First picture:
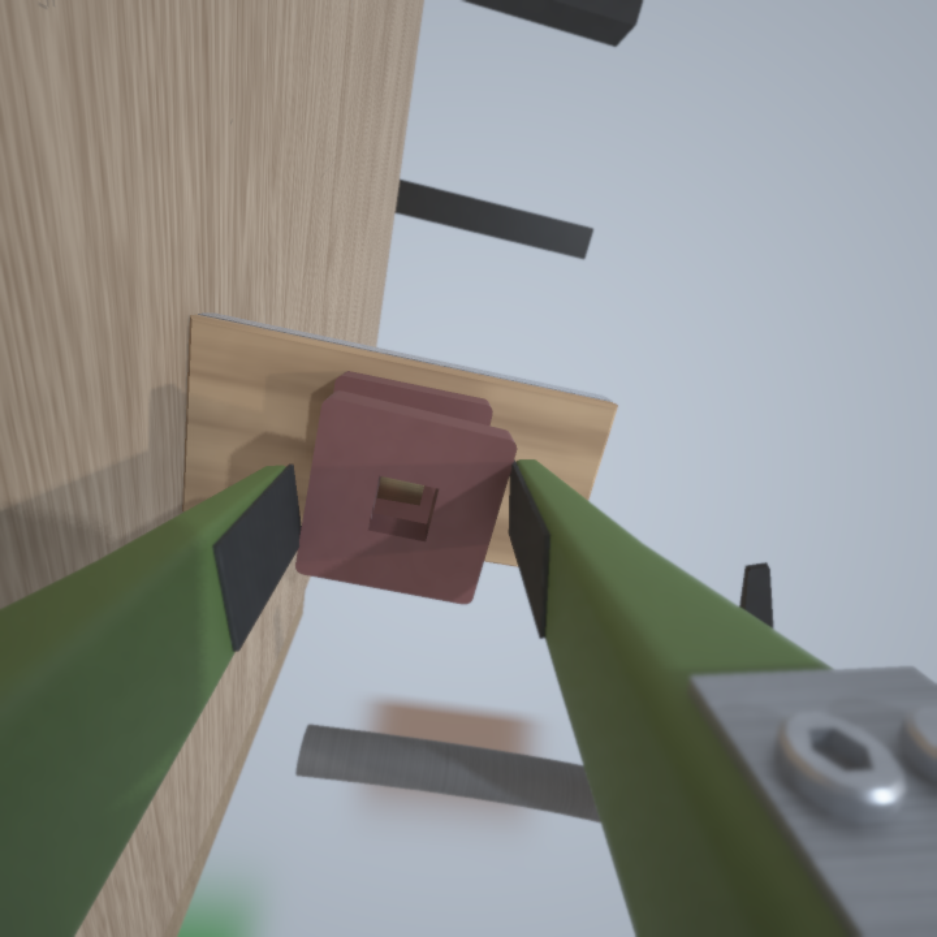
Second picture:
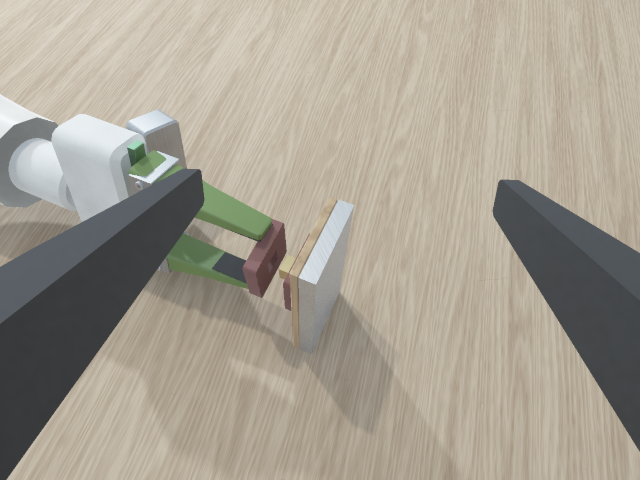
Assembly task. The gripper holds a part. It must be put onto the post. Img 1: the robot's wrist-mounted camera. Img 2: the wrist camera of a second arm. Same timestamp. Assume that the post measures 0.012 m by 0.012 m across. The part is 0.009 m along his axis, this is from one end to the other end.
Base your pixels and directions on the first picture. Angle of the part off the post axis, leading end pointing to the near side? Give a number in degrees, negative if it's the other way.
0

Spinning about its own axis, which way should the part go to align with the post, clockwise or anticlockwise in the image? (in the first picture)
It should go anticlockwise.

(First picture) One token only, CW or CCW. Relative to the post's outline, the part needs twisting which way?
CCW

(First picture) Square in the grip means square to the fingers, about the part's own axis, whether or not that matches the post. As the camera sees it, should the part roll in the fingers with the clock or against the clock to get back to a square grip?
against the clock

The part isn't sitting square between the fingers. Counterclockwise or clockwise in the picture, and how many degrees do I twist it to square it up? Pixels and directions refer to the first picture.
Counterclockwise, 15°
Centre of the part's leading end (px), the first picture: (405, 493)
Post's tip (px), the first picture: (400, 478)
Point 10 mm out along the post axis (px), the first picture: (396, 494)
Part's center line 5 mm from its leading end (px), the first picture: (404, 502)
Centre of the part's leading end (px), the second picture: (272, 261)
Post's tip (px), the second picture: (283, 266)
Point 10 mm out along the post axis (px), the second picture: (269, 260)
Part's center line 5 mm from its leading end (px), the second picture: (266, 258)
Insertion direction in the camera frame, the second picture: [0.92, 0.35, -0.18]
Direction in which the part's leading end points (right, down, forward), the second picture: [0.92, 0.35, -0.18]
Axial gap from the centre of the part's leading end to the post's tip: 0.0070 m
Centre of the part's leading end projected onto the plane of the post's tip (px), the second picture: (282, 265)
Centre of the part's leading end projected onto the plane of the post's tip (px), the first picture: (407, 483)
